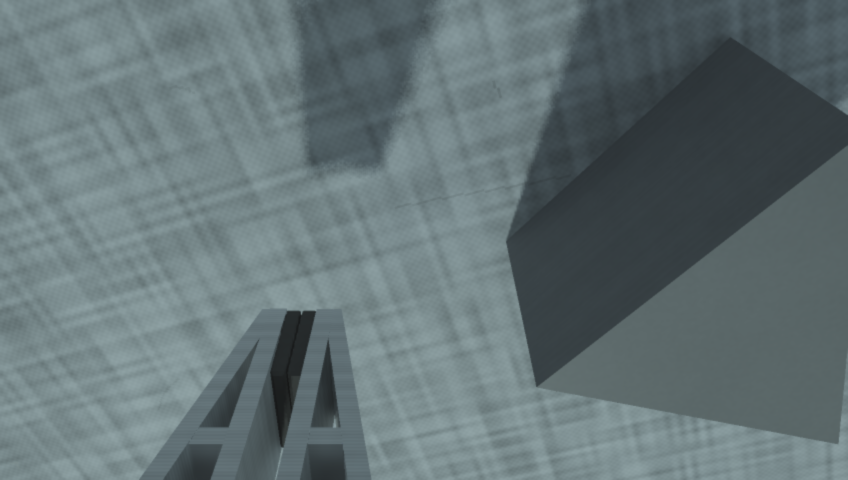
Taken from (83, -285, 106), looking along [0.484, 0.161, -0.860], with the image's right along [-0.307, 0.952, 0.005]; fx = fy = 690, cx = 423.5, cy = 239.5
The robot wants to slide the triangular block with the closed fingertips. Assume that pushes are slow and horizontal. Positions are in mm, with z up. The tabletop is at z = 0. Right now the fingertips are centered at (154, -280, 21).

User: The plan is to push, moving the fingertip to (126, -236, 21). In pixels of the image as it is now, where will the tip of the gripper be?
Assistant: (642, 276)

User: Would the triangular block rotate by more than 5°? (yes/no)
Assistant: yes
